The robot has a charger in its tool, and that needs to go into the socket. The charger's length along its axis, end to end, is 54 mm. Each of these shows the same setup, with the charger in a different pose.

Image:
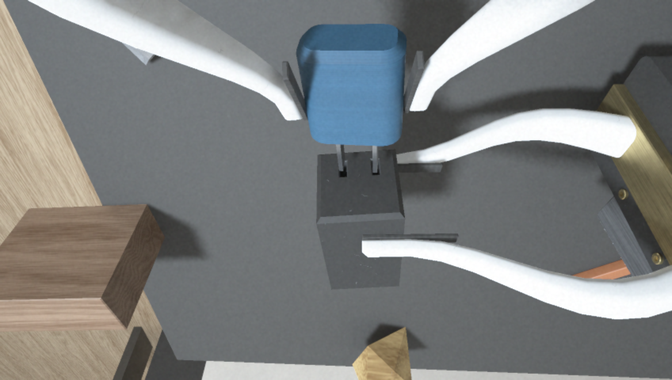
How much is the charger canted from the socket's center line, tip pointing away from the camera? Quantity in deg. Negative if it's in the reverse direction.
-2
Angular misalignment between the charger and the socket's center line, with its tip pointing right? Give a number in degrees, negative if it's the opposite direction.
0
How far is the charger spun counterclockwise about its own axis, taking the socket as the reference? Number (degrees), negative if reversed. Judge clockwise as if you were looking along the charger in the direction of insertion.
-9
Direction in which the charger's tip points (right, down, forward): [0.08, 0.62, 0.78]

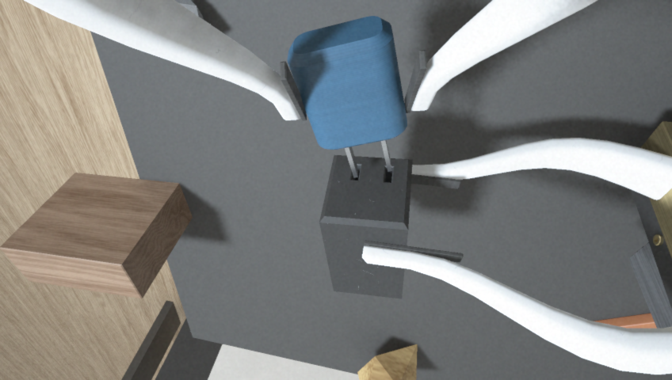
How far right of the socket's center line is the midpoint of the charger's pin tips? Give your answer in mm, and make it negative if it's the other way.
0.2
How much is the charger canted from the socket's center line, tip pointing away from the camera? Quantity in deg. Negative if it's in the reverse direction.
-5
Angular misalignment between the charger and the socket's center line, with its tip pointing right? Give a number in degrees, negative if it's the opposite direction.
10
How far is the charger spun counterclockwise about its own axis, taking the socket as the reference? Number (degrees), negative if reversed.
10
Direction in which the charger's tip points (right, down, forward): [0.25, 0.67, 0.70]

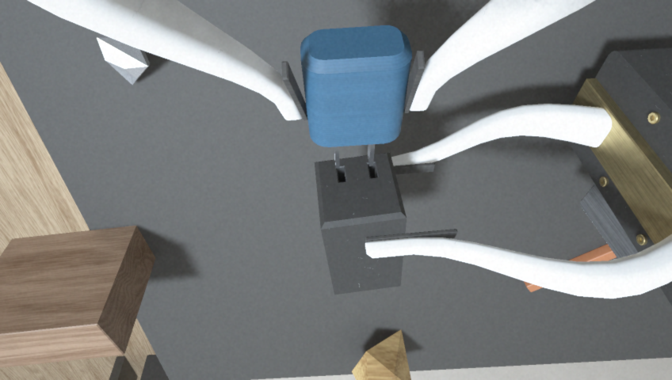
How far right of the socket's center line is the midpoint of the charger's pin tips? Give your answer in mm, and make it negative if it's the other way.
-1.0
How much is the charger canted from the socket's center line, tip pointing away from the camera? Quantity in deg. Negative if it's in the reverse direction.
5
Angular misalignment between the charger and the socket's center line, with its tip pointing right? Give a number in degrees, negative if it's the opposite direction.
-3
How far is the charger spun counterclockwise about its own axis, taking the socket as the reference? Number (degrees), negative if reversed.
-2
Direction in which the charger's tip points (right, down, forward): [0.03, 0.55, 0.84]

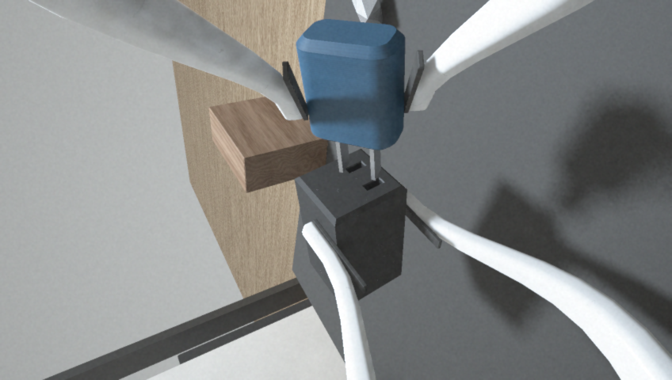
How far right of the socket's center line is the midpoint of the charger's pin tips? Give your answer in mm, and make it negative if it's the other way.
-1.5
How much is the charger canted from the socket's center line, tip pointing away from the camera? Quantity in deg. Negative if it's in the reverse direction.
1
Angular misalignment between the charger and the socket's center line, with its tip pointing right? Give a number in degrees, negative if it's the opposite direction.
2
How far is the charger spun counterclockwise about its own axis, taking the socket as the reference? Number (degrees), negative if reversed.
34
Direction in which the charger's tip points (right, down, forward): [0.10, 0.69, 0.71]

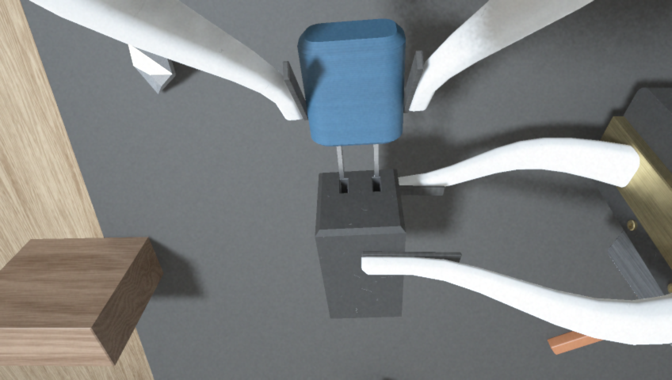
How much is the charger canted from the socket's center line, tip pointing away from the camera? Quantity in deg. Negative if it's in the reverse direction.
-1
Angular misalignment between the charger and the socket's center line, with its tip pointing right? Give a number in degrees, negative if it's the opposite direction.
0
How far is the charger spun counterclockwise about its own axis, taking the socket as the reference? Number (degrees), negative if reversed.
-1
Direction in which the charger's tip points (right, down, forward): [0.08, 0.73, 0.68]

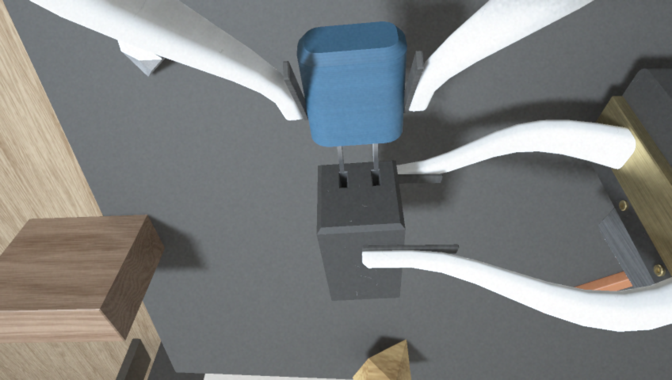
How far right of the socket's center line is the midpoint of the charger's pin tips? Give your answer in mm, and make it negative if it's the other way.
0.0
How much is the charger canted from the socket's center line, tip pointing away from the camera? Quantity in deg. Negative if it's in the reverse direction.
0
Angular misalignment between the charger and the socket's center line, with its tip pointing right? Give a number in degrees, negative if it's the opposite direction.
0
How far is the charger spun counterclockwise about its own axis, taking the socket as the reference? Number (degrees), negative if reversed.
0
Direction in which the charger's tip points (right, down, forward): [0.08, 0.62, 0.78]

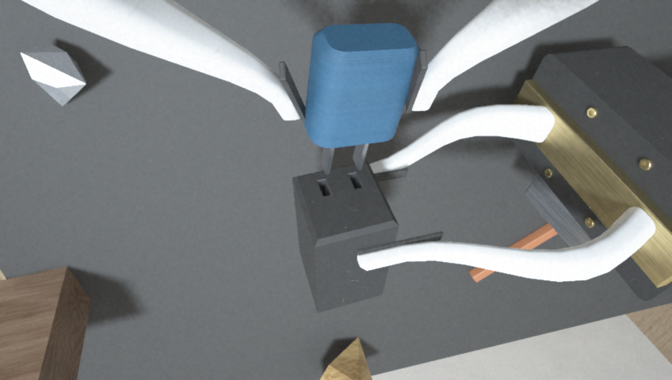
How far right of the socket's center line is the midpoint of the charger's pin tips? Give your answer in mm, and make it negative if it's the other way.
0.2
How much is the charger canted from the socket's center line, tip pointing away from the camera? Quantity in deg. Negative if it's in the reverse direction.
-1
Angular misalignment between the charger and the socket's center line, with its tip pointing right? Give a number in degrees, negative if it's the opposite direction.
-7
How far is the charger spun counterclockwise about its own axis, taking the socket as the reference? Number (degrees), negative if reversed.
0
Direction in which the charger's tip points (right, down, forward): [-0.14, 0.63, 0.77]

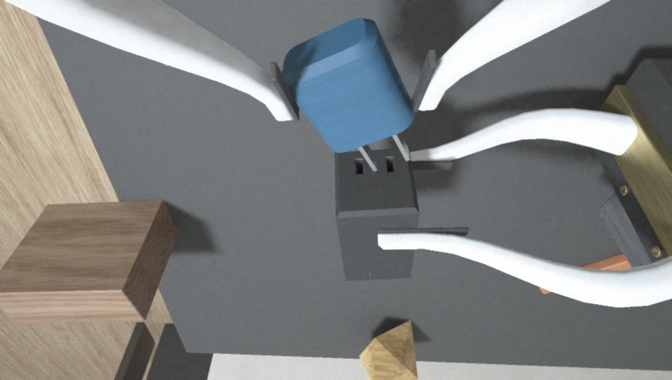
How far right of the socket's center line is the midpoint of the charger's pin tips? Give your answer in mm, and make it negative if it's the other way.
6.3
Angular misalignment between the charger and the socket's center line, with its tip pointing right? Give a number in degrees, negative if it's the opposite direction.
22
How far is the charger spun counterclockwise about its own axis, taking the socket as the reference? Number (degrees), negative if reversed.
0
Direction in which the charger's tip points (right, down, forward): [0.45, 0.55, 0.71]
